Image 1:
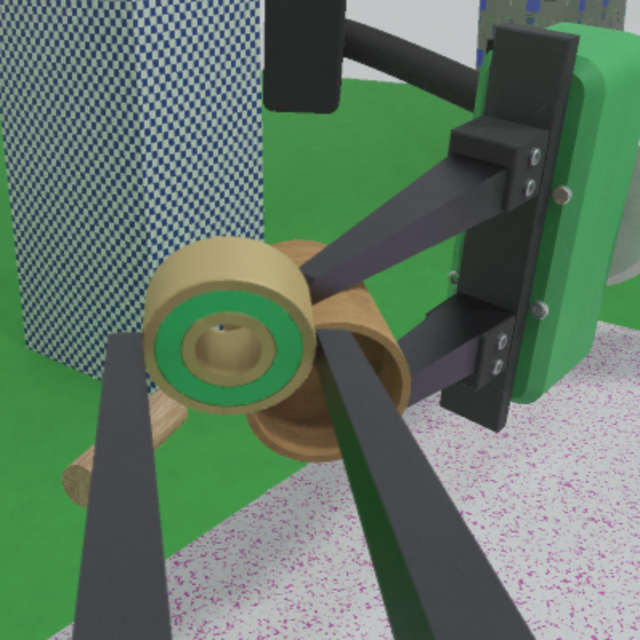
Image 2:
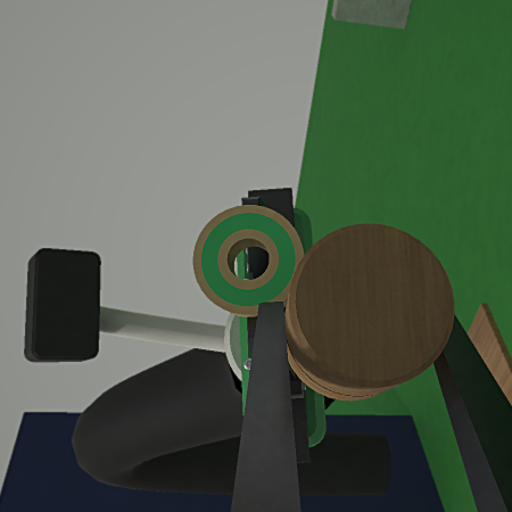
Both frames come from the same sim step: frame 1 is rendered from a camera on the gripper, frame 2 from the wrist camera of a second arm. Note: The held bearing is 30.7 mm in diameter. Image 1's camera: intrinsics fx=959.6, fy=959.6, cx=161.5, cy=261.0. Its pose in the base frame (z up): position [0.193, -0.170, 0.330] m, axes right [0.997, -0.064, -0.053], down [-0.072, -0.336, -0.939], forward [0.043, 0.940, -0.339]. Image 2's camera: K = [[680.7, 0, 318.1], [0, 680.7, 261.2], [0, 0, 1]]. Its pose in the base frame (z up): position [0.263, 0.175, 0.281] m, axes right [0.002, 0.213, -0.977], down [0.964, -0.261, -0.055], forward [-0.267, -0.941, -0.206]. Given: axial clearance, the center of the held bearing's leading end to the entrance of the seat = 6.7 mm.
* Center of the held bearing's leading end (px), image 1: [227, 306]
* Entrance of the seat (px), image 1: [327, 395]
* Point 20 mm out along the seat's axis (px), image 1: [351, 456]
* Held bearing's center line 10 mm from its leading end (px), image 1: [228, 339]
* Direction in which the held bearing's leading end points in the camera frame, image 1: [0.05, -0.55, 0.83]
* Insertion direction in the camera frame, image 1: [-0.07, -0.45, 0.89]
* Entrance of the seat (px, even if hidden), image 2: [348, 333]
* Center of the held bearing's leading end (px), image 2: [248, 259]
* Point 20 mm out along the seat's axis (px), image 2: [339, 344]
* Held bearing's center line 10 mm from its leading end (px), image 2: [252, 264]
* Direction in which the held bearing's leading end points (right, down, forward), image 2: [-0.02, -0.15, -0.99]
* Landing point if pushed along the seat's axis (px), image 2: [247, 252]
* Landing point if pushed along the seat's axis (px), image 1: [222, 289]
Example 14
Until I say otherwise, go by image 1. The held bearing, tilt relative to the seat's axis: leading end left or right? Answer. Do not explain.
Right
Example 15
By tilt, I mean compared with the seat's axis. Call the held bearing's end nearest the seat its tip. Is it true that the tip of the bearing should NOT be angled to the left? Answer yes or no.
no
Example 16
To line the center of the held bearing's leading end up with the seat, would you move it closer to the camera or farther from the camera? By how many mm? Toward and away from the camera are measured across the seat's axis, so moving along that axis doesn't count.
Farther, 31.6 mm
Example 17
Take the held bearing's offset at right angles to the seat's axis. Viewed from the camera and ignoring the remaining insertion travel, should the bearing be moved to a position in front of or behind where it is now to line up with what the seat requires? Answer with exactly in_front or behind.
behind
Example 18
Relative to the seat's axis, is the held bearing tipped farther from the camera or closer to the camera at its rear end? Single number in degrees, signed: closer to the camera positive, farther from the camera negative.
-4.2
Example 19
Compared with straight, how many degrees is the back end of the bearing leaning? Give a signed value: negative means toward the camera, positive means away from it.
+4.2°
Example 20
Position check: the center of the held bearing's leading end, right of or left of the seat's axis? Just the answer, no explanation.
Left
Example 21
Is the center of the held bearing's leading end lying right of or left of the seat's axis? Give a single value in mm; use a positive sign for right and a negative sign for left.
-13.0
